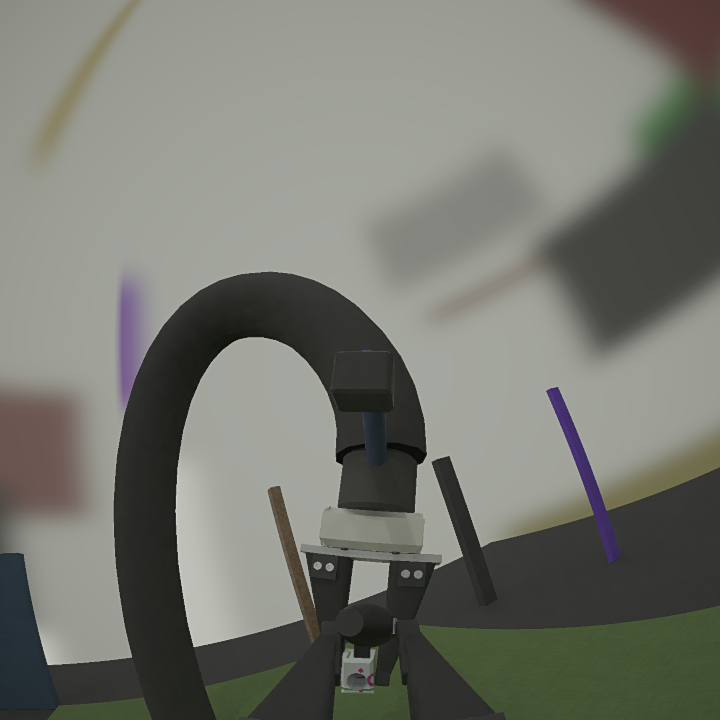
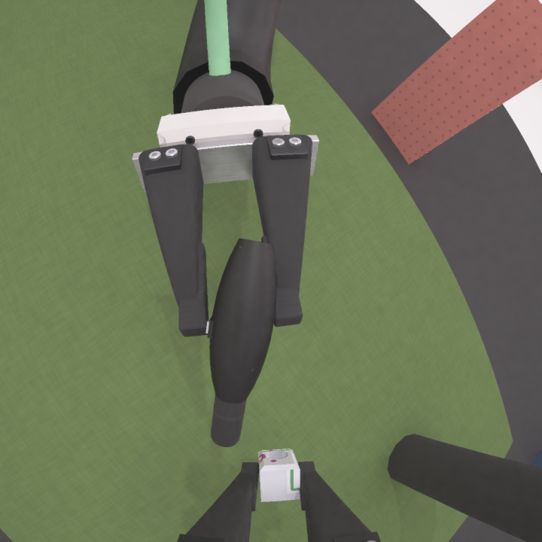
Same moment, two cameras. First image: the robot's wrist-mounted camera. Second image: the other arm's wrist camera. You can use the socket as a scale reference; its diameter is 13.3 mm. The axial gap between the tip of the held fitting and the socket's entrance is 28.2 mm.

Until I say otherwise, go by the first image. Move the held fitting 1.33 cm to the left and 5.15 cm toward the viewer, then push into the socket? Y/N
No. That move goes the wrong way. Tilt the held fitting's back end 14.1° to the right and 15.7° away from the viewer, pivoting on its tip. Move the held fitting 1.33 cm to the left and 5.15 cm away from the viewer. Then guide it straight in.
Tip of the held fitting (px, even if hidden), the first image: (393, 628)
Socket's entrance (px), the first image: (356, 681)
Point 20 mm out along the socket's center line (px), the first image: (352, 694)
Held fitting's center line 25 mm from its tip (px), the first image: (382, 627)
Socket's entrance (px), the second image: (276, 454)
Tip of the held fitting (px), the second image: (224, 439)
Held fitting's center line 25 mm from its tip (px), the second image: (232, 386)
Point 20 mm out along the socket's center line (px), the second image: (275, 422)
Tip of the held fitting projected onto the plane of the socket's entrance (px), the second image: (229, 498)
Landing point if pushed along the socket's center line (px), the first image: (394, 615)
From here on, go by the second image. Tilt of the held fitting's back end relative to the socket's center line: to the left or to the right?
Right
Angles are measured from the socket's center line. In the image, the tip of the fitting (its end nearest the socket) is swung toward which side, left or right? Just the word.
left
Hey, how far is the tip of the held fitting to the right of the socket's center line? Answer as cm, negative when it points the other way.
-2.38
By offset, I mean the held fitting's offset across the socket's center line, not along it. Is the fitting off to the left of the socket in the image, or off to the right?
It's off to the left.
